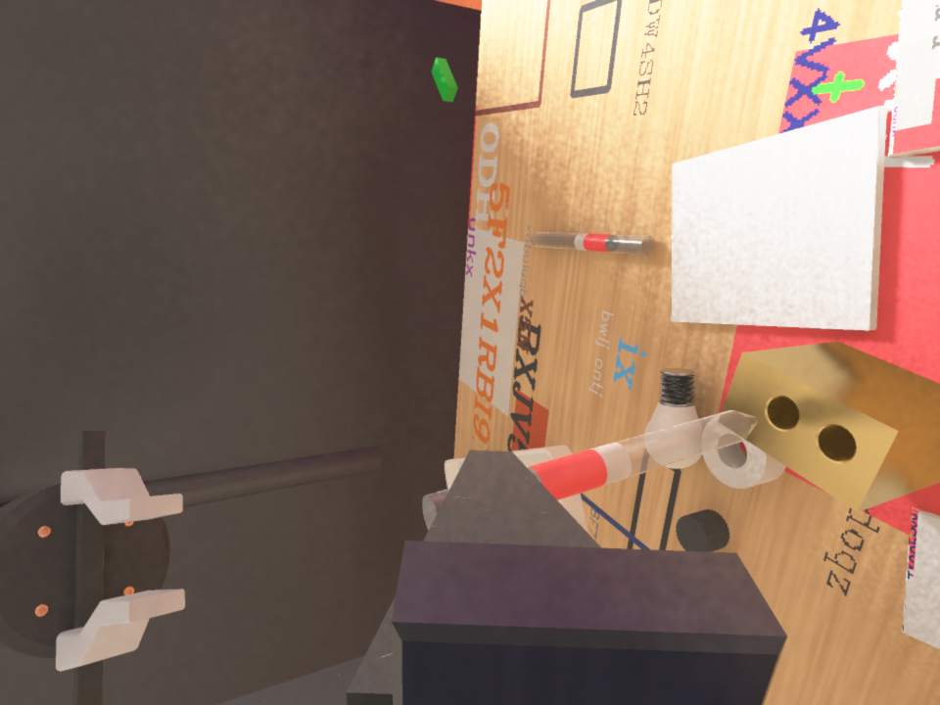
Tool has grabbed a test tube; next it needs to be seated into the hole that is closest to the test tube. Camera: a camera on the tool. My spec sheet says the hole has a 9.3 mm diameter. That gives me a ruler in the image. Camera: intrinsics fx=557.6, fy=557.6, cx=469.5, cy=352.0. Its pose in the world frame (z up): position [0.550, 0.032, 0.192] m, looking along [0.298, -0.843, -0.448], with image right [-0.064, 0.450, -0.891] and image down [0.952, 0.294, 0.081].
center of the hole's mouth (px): (781, 413)
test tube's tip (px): (753, 420)
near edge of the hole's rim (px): (797, 410)
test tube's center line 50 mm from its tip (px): (613, 462)
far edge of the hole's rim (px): (767, 416)
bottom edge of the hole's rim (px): (787, 429)
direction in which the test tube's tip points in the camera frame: [0.89, -0.14, 0.44]
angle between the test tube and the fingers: 62 deg
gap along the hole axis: 9 mm
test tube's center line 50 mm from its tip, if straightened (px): (612, 449)
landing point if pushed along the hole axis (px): (774, 416)
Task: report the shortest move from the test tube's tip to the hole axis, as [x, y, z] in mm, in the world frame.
[-1.7, 1.9, 0.0]
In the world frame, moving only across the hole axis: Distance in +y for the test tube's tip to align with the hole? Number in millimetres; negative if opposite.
2
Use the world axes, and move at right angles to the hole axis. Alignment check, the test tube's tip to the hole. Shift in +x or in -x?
-x
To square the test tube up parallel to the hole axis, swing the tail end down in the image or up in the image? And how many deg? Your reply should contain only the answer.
up, 3 deg
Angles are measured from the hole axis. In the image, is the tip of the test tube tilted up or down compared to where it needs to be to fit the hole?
up
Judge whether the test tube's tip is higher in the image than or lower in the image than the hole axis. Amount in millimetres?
0 mm
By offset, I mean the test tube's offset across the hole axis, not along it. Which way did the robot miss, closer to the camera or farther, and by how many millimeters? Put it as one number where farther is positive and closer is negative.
+3 mm
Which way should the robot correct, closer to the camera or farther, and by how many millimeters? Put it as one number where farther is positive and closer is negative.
-3 mm
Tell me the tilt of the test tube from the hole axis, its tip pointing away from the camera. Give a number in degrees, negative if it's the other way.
-1
